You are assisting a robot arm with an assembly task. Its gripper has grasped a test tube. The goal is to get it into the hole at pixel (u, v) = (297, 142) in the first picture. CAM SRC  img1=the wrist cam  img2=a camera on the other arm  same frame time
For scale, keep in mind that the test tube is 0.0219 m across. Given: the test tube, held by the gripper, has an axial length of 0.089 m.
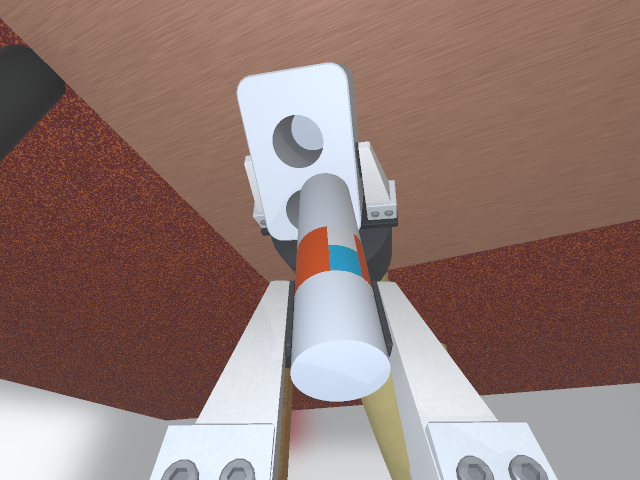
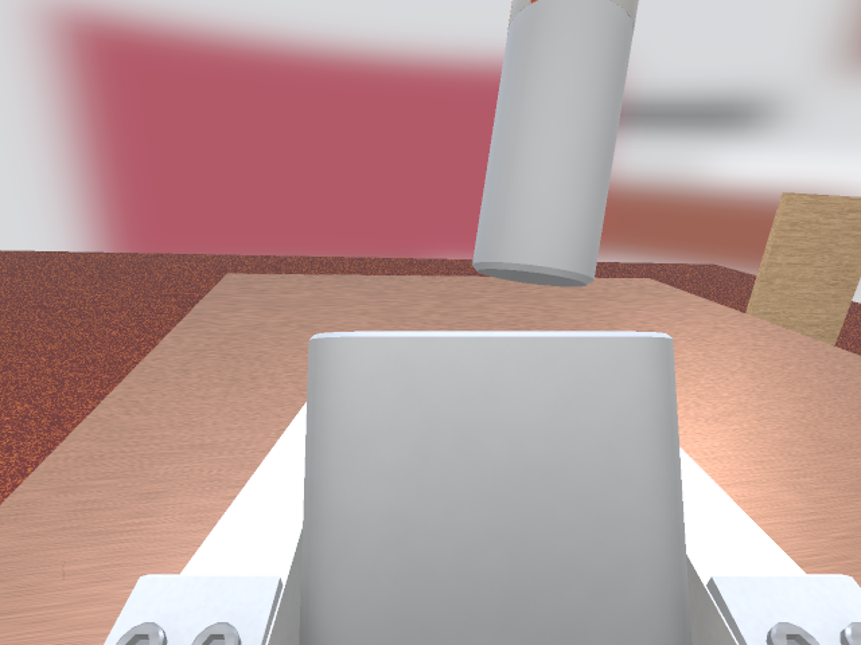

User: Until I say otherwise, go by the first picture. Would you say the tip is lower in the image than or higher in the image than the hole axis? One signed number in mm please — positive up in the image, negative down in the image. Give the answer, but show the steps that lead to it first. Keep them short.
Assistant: Tip at [324, 195], hole at [297, 142]
Gap along the axis ≈ 12.3 mm
Pushed straight in, it lands at [328, 187]
Its miss has a component of 43.5 px down in the image
Scale that way ≈ 2.14 px/mm
Offset = 43.5 / 2.14 = 20.3 mm
Answer: -20.3
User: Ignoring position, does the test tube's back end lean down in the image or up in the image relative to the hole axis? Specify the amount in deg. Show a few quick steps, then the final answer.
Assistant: Tip at [324, 195]
50 mm back along its center line: [330, 265]
If it were straight, that would be at [304, 249]
The difference has a component of 15.5 px down in the image
At about 2.77 px/mm, that's 15.5 / 2.77 = 5.6 mm
Its back end leans asin(5.6 / 50) = 6° that way, so its tip points up in the image
Answer: Down, 6 deg
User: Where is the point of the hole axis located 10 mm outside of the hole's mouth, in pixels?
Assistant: [292, 146]
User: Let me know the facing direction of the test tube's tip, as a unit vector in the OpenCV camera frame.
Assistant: [-0.03, -0.55, 0.83]
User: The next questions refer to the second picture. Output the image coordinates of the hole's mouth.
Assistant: [462, 351]
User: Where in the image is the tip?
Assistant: [530, 278]
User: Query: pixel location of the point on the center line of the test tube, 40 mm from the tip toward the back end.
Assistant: [564, 60]
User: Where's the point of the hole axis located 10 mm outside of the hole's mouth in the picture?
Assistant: [462, 308]
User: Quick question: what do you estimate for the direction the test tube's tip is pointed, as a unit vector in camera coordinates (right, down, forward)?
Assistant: [-0.15, 0.99, 0.02]
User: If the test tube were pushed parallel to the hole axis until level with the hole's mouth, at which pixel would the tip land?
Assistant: [532, 345]
